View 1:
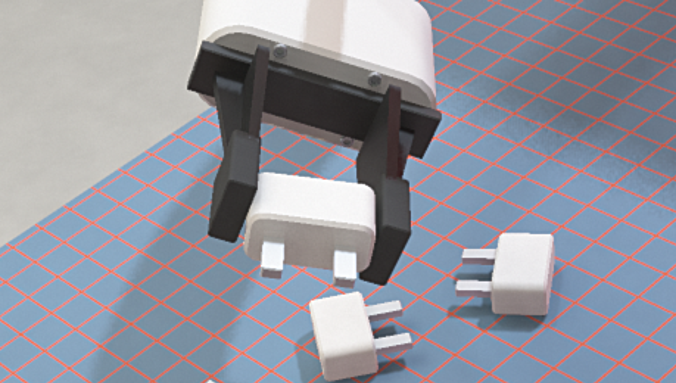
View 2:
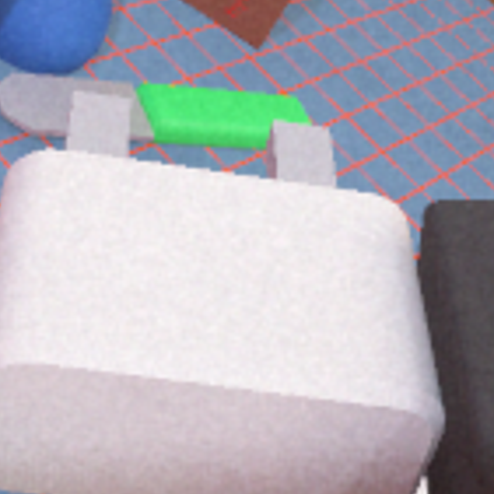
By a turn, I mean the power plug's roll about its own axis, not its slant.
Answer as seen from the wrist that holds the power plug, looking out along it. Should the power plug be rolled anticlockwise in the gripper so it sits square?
Yes

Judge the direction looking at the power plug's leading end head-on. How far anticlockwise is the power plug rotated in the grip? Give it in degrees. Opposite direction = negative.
10.9
